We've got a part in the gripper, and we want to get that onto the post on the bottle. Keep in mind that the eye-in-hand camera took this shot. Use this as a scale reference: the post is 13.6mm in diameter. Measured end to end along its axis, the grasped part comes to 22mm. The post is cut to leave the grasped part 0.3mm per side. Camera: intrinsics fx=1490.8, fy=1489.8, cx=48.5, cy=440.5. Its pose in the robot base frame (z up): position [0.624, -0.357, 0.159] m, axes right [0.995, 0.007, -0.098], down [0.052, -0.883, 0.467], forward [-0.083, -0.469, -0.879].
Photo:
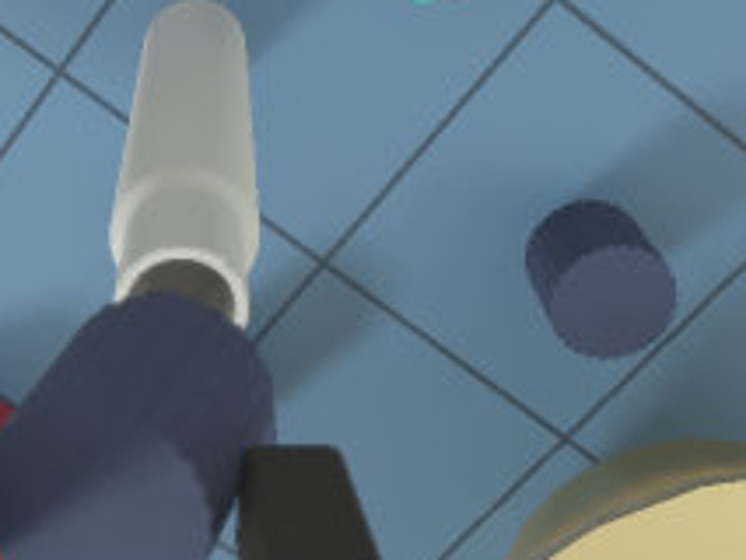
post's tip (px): (180, 310)
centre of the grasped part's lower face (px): (167, 391)
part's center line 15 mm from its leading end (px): (118, 470)
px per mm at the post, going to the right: 10.0
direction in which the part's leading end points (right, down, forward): [0.34, -0.46, 0.82]
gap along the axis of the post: 1.6 cm
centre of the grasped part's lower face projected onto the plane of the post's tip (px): (172, 320)
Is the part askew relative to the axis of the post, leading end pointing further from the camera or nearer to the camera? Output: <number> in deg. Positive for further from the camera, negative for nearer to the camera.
-2
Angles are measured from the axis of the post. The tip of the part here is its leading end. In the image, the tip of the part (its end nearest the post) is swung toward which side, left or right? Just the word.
right
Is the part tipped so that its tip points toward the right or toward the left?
Its tip points toward the right.
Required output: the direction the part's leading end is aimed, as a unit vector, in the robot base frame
[0.24, 0.03, -0.97]
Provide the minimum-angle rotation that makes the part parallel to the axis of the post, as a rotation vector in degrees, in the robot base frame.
[-2, 14, 0]
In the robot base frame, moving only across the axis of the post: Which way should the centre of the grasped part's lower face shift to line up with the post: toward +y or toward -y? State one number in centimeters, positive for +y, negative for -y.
0.1
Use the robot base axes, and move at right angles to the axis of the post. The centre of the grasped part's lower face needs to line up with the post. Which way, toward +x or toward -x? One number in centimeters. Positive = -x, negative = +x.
-0.1
